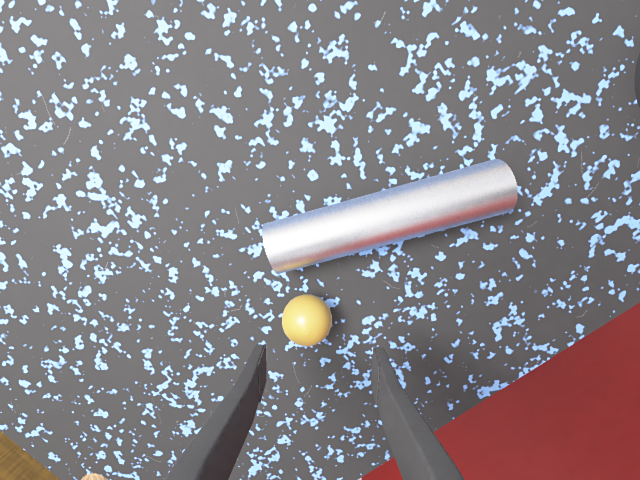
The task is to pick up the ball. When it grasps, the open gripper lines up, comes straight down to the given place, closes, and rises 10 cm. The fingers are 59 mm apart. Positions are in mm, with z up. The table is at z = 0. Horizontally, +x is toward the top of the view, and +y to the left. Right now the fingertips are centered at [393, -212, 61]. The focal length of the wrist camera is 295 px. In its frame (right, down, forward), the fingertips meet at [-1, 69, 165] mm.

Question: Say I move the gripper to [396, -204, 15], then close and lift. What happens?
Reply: It's held firmly, and lifts cleanly.

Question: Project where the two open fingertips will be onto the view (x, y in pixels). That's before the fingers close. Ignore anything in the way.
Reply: [267, 318] and [350, 320]

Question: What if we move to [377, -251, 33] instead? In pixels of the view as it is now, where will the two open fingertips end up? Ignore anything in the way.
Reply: [334, 358] and [423, 360]

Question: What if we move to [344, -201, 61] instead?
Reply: [251, 436] and [350, 439]

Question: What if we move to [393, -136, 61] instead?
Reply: [132, 361] and [237, 364]

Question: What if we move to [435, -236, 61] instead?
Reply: [309, 293] and [421, 296]
